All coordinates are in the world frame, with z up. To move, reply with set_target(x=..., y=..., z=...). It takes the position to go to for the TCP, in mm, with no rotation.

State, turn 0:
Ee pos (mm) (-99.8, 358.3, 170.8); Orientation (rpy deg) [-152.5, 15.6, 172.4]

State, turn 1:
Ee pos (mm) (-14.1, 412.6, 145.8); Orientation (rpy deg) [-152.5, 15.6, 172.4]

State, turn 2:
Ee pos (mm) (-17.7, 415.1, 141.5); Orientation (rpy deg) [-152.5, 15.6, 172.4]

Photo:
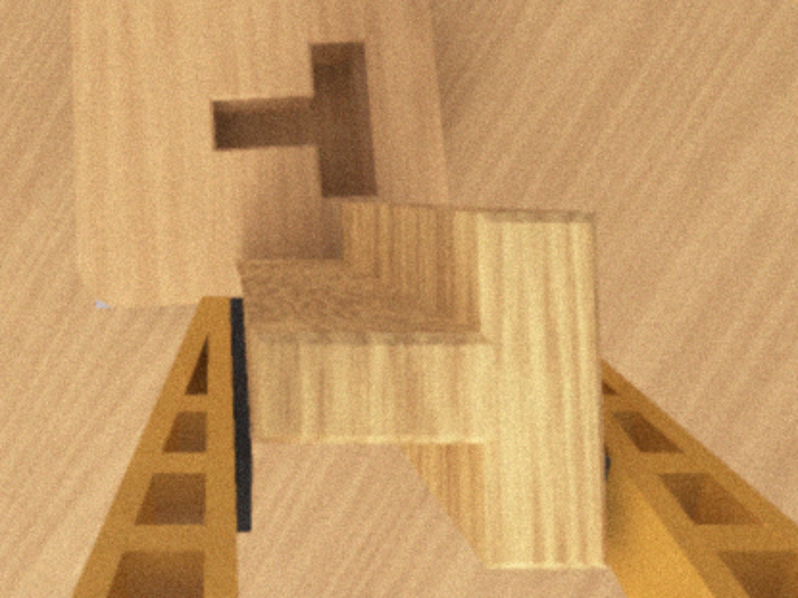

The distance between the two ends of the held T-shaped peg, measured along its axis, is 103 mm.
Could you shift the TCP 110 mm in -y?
set_target(x=-17.7, y=305.1, z=141.5)
